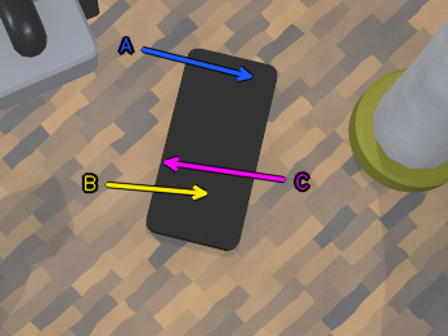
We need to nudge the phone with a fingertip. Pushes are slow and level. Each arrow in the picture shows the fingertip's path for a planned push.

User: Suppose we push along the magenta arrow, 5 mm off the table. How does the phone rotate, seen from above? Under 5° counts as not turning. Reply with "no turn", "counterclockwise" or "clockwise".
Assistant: clockwise
